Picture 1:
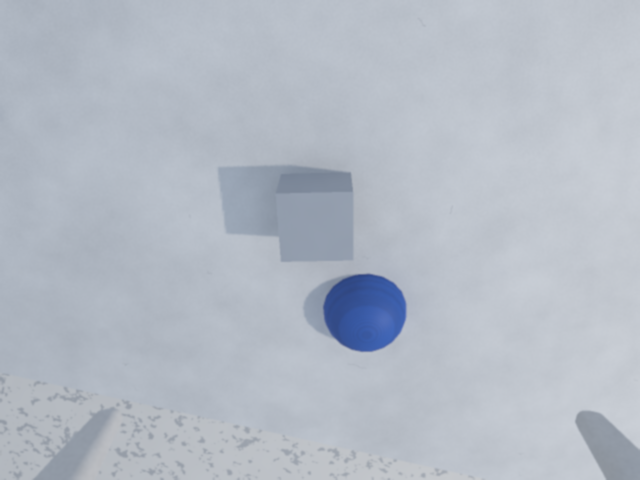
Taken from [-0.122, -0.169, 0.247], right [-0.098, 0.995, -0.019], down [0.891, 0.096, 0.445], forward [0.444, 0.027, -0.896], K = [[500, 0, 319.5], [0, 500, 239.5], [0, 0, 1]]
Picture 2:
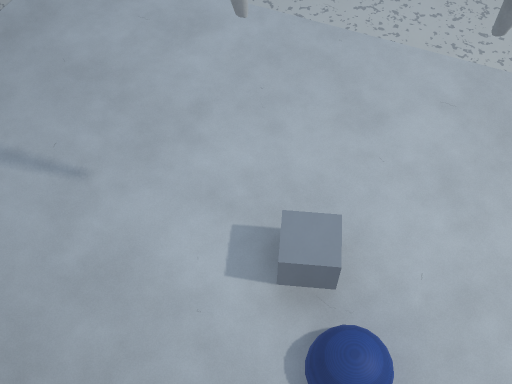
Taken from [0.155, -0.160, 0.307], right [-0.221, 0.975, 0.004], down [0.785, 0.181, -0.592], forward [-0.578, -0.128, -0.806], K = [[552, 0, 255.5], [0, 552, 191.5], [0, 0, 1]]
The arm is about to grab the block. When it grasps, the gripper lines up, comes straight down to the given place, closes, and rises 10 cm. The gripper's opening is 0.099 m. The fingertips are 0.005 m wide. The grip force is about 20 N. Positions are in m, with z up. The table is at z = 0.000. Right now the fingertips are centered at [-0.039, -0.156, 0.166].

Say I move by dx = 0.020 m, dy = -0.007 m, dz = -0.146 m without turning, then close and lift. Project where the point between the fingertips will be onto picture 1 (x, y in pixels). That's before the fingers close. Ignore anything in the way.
[318, 221]

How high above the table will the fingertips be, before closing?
0.020 m

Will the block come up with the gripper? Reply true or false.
true

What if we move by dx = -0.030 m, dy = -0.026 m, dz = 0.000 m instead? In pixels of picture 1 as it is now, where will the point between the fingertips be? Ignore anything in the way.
[228, 287]

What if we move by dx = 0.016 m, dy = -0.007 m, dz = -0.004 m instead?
[309, 453]

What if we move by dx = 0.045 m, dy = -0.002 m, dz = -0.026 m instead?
[321, 458]
